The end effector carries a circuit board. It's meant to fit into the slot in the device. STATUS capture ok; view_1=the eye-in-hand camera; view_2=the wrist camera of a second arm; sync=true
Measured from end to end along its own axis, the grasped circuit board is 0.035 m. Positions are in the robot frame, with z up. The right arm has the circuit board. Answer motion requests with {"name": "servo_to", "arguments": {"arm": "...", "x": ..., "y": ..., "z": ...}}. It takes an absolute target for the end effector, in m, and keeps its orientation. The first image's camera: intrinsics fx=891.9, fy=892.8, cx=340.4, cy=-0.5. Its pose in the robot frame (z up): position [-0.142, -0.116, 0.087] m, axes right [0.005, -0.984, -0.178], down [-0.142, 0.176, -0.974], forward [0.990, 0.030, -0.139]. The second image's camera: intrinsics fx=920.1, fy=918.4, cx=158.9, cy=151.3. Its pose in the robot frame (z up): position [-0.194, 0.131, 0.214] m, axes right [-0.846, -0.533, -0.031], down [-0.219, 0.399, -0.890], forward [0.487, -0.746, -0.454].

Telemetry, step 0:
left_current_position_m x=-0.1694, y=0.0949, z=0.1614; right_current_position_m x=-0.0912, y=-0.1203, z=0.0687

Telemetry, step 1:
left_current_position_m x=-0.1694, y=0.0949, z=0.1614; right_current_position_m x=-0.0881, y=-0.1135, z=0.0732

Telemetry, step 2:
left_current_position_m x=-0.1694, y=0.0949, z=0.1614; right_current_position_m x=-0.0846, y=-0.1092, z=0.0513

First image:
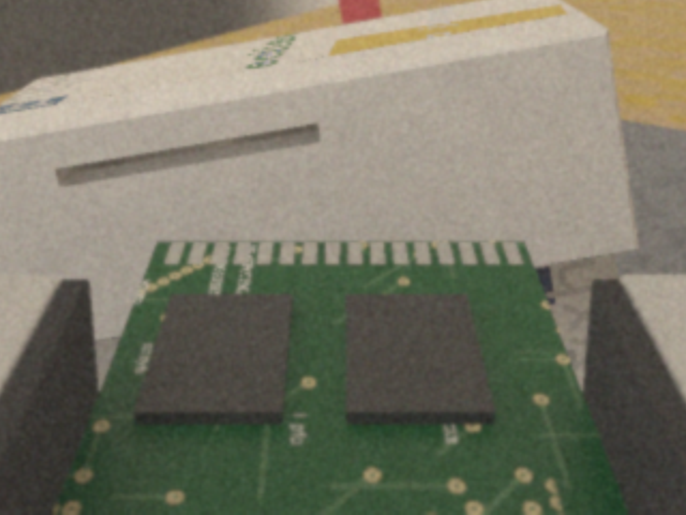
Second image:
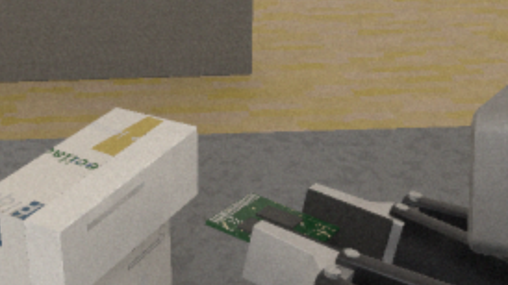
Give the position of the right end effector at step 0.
x=-0.0912, y=-0.1203, z=0.0687
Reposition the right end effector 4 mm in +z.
{"name": "servo_to", "arguments": {"arm": "right", "x": -0.0846, "y": -0.1092, "z": 0.0553}}
